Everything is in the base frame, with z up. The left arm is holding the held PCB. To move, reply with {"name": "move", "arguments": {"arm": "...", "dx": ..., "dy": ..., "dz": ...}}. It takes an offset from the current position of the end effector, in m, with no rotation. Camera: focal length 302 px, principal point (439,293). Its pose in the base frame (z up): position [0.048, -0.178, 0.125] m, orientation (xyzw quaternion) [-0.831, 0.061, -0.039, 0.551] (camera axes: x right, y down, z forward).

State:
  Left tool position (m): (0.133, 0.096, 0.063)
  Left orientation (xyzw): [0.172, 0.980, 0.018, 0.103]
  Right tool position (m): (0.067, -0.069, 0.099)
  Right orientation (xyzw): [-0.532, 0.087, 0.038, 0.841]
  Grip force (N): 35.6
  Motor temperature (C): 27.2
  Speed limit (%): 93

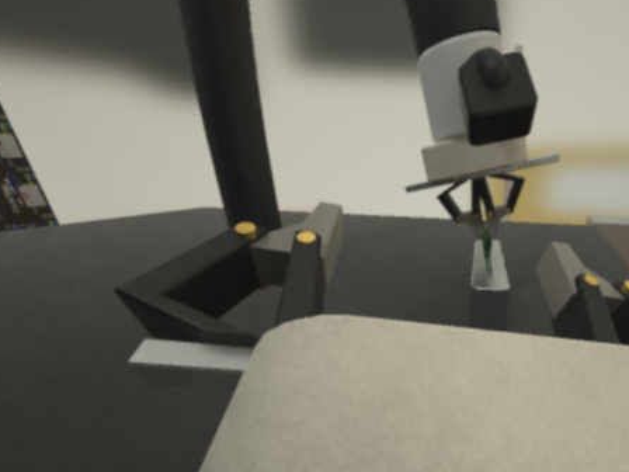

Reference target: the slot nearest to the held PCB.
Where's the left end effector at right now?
(0.133, 0.096, 0.063)
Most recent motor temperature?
27.2 C
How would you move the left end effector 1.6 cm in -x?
{"name": "move", "arguments": {"arm": "left", "dx": -0.016, "dy": 0.000, "dz": 0.000}}
